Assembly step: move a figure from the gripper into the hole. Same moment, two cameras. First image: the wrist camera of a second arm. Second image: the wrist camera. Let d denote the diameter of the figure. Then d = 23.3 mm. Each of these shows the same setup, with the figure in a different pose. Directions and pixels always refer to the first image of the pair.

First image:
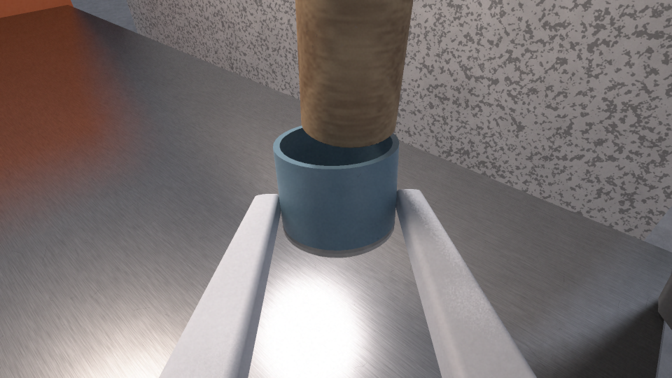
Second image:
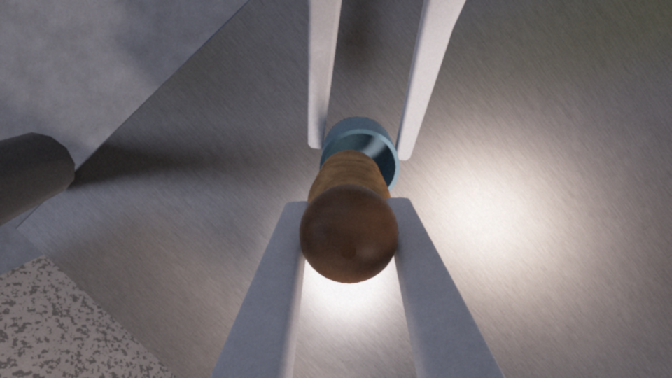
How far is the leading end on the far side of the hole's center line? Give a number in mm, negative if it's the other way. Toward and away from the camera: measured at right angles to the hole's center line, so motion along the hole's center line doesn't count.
+4.3
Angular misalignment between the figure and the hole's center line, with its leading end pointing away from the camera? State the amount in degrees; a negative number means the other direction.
+11
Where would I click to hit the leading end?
[348, 122]
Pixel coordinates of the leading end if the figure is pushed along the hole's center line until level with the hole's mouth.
[348, 134]
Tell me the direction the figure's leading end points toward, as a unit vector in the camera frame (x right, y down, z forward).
[-0.03, 0.77, 0.63]

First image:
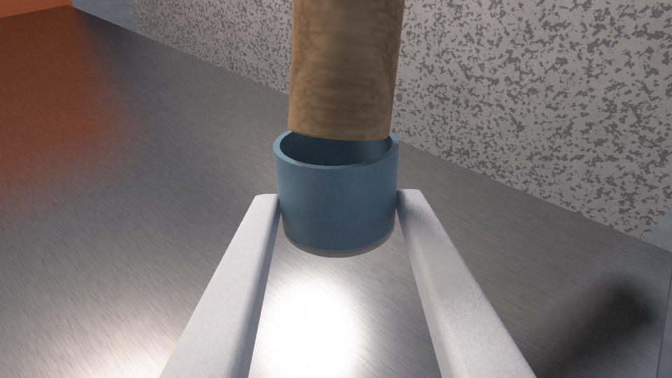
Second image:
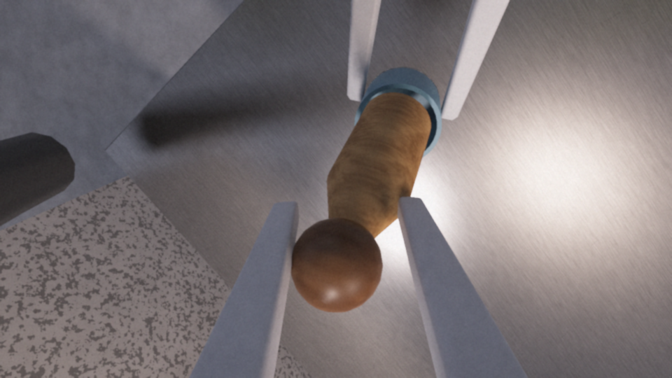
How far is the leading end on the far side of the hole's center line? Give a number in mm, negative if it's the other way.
-2.5
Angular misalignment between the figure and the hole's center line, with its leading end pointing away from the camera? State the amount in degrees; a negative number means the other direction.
-13
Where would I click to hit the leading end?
[338, 132]
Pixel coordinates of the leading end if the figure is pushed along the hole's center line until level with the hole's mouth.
[339, 145]
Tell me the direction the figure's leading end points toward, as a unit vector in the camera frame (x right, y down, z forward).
[-0.08, 0.96, 0.27]

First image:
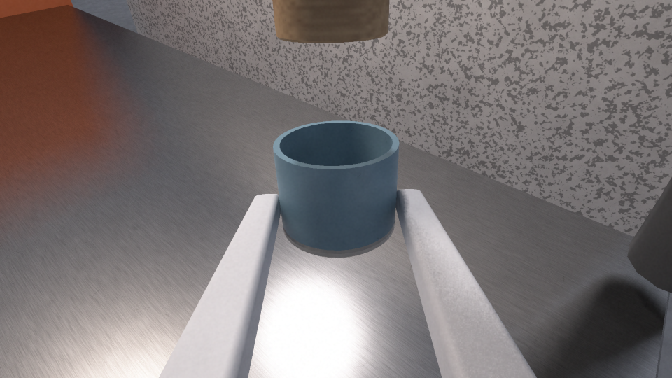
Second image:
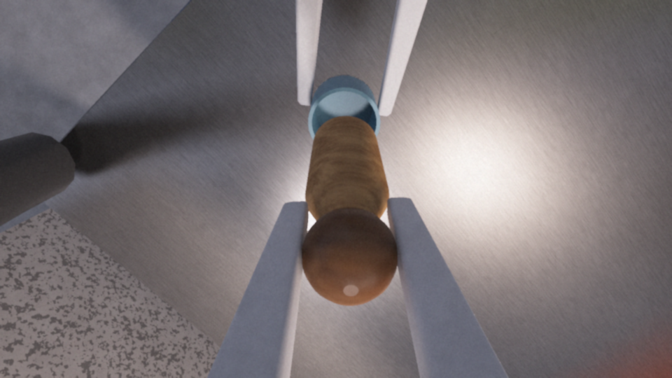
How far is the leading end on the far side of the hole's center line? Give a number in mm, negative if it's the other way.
0.0
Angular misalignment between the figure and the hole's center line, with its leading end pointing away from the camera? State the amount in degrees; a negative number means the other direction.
0
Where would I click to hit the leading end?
[332, 35]
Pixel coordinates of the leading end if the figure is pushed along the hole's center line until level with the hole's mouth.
[336, 141]
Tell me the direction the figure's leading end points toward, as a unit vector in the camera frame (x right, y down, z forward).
[0.03, 0.88, 0.48]

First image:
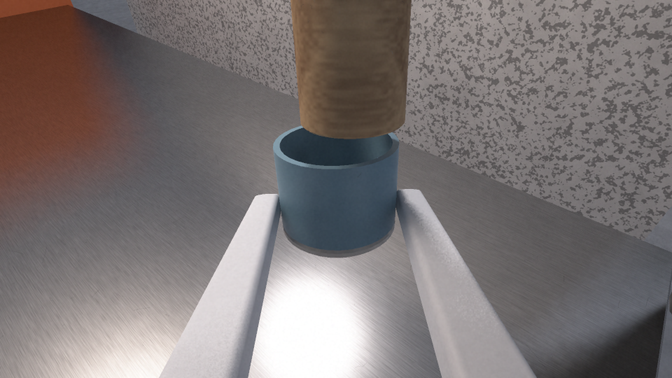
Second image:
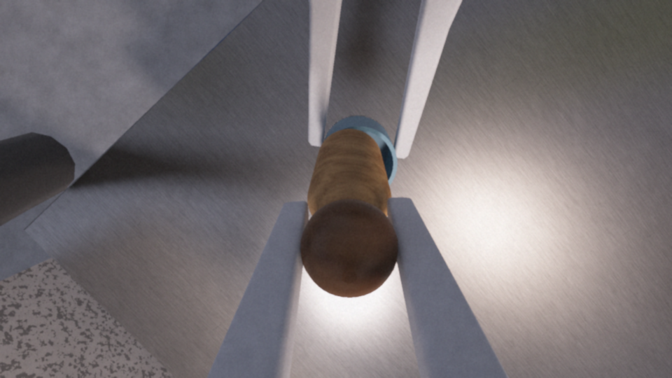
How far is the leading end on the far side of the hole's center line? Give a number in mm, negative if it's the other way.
-3.3
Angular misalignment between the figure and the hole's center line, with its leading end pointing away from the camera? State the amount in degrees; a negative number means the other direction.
-1
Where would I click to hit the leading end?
[352, 121]
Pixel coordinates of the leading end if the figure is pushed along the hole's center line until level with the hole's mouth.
[352, 146]
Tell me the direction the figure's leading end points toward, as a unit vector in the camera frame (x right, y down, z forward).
[0.03, 0.89, 0.46]
